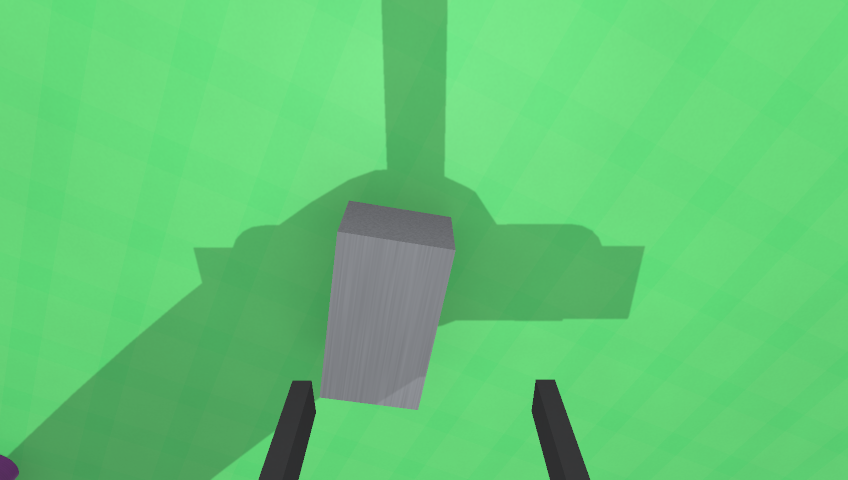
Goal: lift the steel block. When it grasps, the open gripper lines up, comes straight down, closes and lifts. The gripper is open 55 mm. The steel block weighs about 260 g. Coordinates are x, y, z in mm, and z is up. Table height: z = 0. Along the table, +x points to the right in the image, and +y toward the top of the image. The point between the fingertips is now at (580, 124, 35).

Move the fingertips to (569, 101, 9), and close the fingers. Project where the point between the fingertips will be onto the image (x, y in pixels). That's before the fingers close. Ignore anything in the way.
(391, 389)

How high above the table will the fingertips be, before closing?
9 mm

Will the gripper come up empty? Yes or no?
Yes

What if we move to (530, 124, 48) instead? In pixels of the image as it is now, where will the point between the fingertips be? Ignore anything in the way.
(206, 436)
